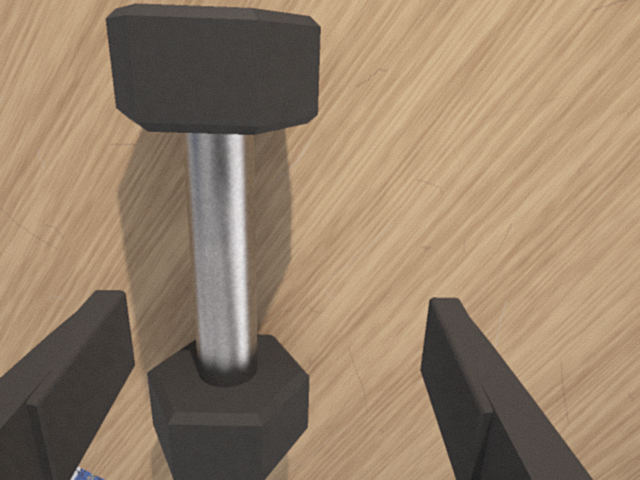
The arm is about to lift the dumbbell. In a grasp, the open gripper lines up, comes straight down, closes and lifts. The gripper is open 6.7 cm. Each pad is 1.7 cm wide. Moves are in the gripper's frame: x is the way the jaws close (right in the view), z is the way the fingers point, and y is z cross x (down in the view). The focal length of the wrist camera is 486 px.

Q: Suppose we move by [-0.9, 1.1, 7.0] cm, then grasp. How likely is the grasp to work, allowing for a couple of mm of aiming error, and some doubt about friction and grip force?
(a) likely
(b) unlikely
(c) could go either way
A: c

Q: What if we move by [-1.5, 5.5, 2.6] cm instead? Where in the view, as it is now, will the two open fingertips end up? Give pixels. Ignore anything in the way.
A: [132, 432] and [342, 435]

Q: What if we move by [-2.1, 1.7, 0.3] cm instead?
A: [54, 381] and [328, 386]
